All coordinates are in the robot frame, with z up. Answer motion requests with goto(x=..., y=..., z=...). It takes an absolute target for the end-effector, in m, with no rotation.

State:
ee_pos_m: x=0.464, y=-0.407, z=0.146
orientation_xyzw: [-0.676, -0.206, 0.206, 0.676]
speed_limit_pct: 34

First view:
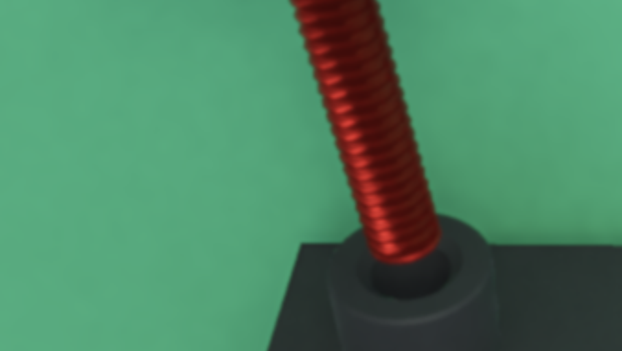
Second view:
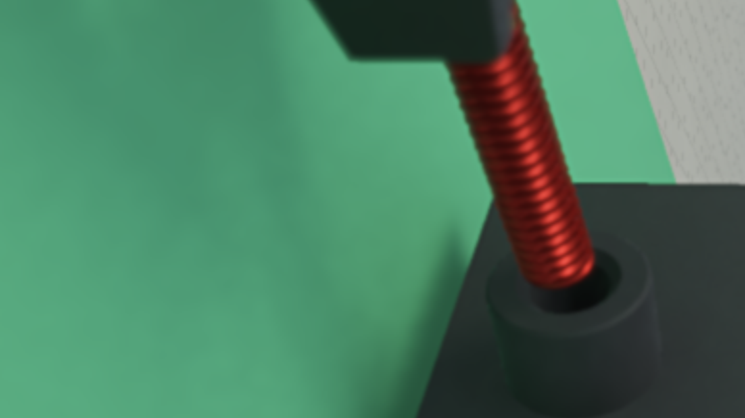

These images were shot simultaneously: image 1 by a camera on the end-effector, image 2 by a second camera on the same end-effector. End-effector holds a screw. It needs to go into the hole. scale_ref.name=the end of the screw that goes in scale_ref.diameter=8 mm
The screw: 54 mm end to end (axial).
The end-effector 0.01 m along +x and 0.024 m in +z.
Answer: goto(x=0.474, y=-0.407, z=0.170)
